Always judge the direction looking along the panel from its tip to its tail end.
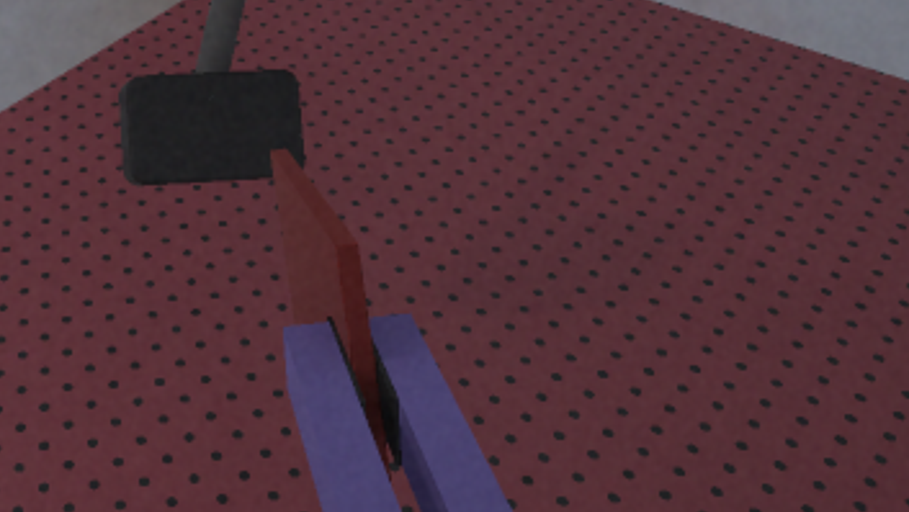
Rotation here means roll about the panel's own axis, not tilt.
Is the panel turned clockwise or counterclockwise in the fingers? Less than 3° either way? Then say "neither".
neither
